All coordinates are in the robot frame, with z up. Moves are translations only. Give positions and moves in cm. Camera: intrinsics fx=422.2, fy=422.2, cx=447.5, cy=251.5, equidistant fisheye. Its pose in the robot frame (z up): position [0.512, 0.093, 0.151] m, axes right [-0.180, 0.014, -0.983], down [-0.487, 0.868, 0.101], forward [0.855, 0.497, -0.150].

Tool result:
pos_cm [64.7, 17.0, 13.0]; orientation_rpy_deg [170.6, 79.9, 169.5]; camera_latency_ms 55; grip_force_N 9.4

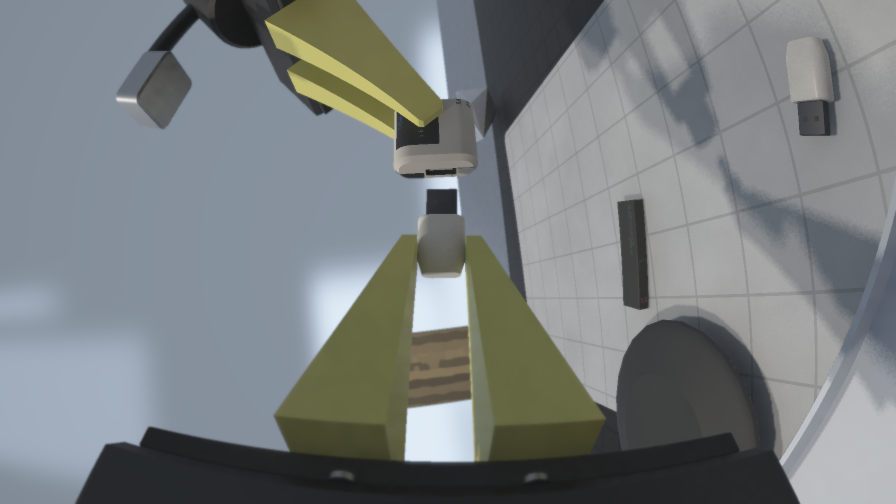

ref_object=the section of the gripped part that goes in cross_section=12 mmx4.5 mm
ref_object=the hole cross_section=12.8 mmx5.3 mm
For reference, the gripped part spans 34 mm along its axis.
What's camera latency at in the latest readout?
55 ms
